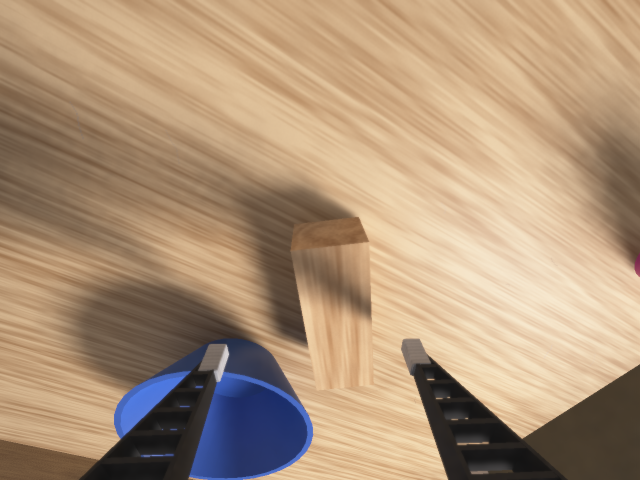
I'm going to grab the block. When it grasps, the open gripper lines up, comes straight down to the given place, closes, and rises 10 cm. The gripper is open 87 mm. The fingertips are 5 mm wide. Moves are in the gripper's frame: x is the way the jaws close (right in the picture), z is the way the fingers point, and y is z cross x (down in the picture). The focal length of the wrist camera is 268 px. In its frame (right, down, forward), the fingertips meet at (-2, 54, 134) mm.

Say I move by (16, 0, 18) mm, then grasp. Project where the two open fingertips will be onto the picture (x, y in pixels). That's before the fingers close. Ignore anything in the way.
(265, 322) and (418, 318)

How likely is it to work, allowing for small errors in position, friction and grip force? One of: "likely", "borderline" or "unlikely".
likely
